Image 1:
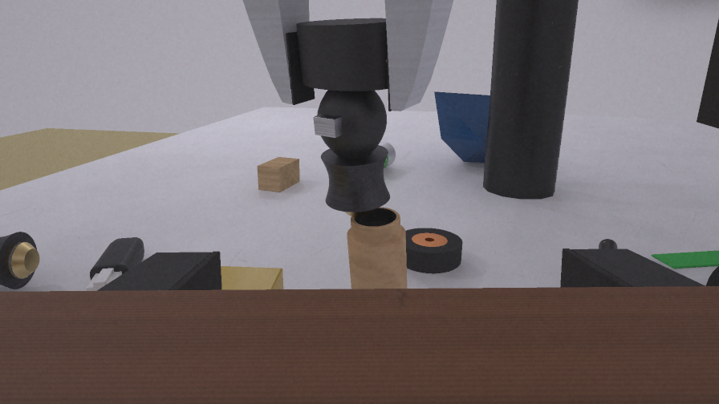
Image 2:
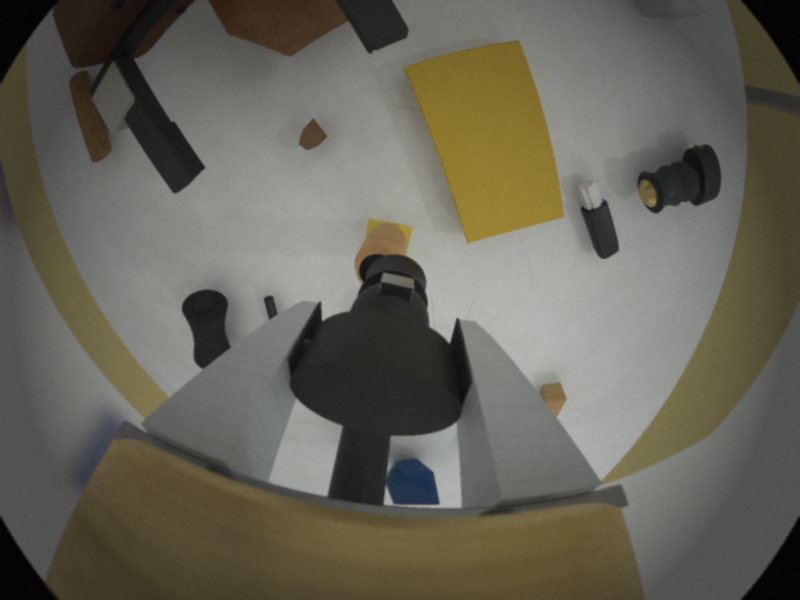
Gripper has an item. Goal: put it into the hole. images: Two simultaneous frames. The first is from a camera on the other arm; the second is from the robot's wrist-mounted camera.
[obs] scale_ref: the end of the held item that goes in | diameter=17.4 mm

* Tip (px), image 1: (358, 210)
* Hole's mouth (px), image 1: (375, 216)
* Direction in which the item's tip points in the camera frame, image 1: [0.07, 0.91, 0.41]
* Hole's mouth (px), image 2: (377, 271)
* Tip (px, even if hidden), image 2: (396, 278)
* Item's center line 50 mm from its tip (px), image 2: (385, 339)
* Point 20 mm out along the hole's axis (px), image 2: (371, 290)
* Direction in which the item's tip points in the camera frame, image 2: [0.06, -0.45, 0.89]
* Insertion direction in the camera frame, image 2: [0.05, -0.47, 0.88]
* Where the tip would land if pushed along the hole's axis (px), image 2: (396, 278)
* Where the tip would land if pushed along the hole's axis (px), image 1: (358, 211)
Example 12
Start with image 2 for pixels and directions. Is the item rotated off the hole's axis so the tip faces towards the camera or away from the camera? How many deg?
Away, 1°
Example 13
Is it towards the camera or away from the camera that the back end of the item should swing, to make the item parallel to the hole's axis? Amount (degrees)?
Away, 1°
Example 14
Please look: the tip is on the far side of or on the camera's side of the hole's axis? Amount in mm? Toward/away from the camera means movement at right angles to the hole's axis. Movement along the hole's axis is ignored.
Far side, 1 mm
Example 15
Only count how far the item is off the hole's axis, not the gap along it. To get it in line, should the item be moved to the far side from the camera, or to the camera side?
To the camera side, 1 mm.
